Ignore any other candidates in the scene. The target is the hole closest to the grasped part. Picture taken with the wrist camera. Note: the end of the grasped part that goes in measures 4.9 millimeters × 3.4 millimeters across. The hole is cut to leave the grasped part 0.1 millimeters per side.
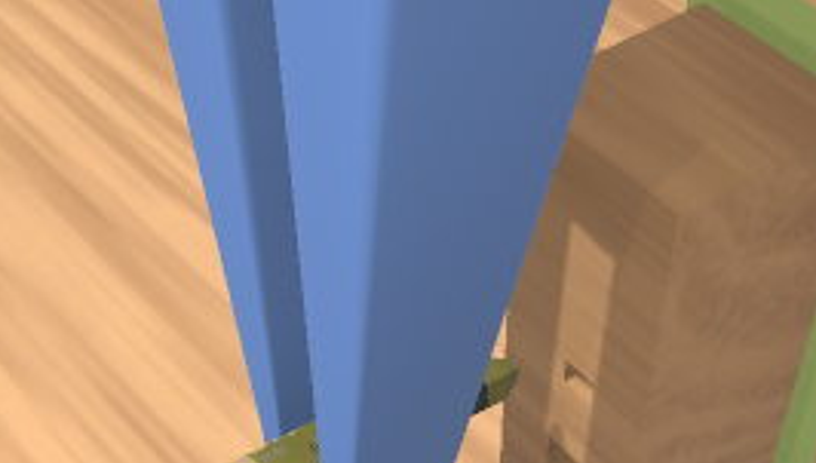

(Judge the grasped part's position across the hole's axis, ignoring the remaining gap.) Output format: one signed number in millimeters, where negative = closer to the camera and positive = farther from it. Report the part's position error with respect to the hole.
-1.8

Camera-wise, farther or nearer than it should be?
Nearer

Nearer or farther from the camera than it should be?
nearer

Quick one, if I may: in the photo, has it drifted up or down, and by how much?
Up, 5.3 mm
